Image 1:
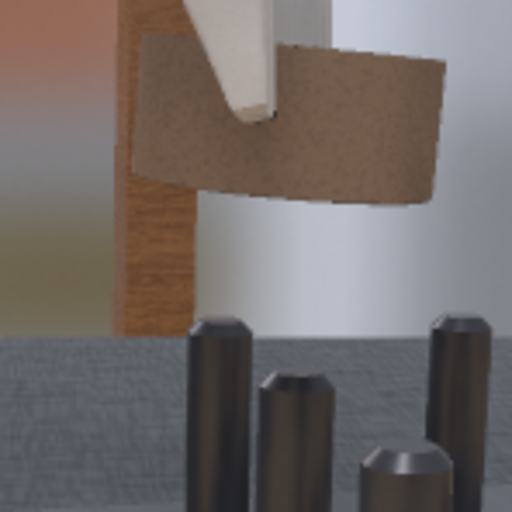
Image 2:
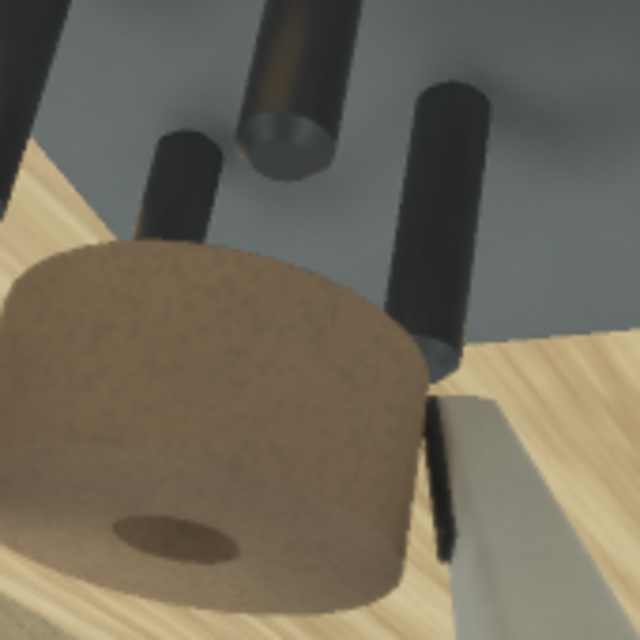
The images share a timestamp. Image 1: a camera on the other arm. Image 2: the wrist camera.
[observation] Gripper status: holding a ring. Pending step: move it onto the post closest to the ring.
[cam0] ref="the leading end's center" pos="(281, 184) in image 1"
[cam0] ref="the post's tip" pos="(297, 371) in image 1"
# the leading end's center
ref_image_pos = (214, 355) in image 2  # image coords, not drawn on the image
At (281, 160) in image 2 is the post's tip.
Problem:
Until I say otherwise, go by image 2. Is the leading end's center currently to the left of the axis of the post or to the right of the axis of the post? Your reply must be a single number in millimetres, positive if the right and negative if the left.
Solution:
-2.6
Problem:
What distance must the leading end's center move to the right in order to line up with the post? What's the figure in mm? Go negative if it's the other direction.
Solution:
2.6
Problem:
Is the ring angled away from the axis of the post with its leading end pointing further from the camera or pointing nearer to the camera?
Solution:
nearer
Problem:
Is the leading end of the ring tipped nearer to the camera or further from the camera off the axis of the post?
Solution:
nearer
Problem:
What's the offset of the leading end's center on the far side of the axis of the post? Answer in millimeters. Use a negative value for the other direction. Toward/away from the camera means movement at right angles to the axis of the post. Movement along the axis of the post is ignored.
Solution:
-2.4
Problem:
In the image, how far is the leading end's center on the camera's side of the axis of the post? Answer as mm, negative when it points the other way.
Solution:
2.4
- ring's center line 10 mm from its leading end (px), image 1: (288, 114)
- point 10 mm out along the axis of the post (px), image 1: (299, 303)
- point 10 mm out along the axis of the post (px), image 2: (266, 234)
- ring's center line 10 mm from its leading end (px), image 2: (196, 446)
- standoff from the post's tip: 27.1 mm
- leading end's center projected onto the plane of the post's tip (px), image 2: (260, 141)
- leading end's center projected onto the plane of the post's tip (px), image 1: (276, 373)
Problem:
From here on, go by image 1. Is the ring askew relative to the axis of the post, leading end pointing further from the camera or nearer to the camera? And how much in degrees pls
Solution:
0 deg
